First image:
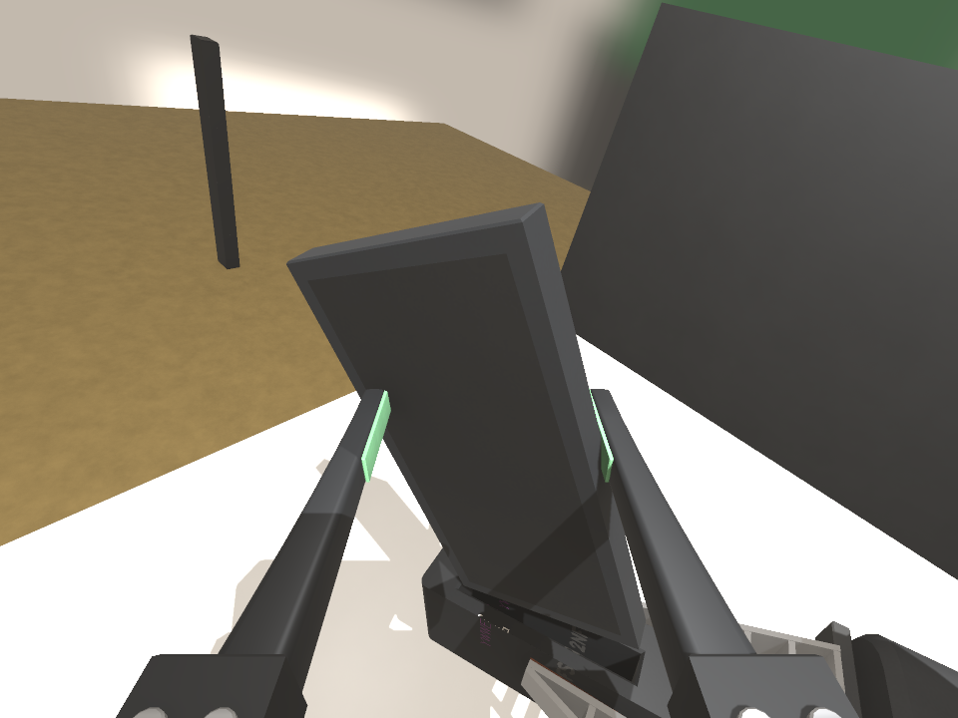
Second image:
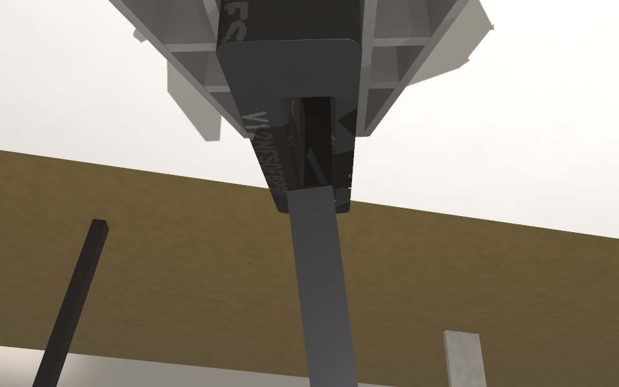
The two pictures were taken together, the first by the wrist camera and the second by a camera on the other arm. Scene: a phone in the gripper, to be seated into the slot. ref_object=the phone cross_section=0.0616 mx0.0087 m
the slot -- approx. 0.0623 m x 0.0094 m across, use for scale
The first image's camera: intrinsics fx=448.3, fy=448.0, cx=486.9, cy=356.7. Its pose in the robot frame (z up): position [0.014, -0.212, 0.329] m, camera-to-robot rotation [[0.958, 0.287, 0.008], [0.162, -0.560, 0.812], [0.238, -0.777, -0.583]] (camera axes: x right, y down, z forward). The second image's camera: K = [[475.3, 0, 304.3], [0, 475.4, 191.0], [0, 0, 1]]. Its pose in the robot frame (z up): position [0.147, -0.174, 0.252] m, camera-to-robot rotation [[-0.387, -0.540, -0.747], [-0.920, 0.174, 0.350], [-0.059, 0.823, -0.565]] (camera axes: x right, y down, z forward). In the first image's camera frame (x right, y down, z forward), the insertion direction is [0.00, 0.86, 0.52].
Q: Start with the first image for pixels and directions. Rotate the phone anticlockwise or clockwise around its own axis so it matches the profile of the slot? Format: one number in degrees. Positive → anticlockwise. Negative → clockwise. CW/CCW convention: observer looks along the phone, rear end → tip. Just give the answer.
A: 0

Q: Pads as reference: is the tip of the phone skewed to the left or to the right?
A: right

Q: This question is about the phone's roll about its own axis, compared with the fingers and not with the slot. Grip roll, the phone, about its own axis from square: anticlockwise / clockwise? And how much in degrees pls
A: clockwise, 29 degrees

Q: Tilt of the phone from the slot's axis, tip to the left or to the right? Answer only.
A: right

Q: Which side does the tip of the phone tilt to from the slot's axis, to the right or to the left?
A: right
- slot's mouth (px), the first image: (544, 617)
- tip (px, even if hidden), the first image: (546, 602)
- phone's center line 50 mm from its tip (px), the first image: (502, 498)
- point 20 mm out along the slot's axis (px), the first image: (548, 582)
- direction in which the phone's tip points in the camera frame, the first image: [0.30, 0.83, 0.47]
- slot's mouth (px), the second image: (313, 162)
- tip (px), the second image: (312, 195)
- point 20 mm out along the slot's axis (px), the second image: (313, 237)
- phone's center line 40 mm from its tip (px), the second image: (333, 356)
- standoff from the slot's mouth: 0.009 m
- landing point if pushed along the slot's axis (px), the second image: (313, 162)
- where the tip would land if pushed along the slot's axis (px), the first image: (544, 617)

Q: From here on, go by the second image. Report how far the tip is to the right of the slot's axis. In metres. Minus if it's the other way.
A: 0.000
